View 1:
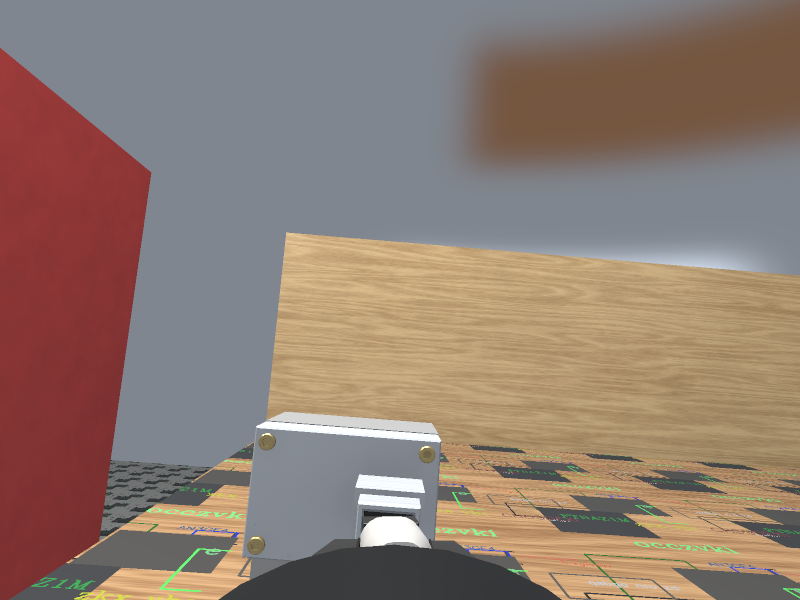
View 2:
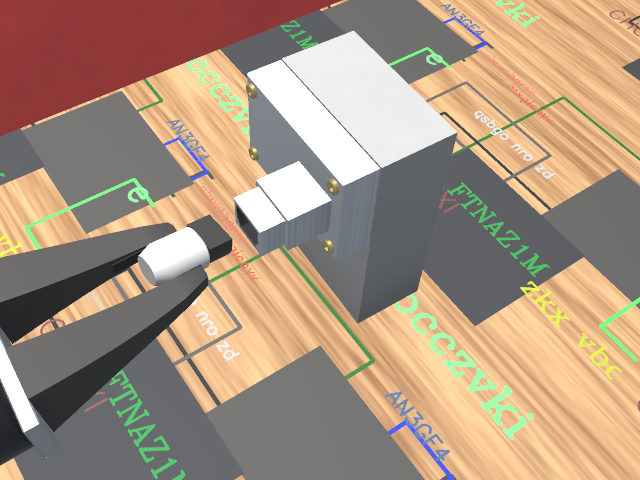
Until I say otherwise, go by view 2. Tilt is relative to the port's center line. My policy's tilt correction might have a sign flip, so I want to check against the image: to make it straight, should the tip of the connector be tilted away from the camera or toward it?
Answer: The tip should be tilted toward the camera.
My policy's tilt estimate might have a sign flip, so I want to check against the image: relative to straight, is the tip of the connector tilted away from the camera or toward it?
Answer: The tip is tilted away from the camera.
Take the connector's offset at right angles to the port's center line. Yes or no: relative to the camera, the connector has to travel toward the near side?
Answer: No
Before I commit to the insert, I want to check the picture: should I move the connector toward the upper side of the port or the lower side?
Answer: Move it toward the lower side in the picture.
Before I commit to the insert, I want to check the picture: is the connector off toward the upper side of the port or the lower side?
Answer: It's off toward the upper side in the picture.
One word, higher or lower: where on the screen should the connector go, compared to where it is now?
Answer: lower
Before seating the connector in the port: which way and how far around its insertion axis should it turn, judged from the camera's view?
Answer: clockwise 4°
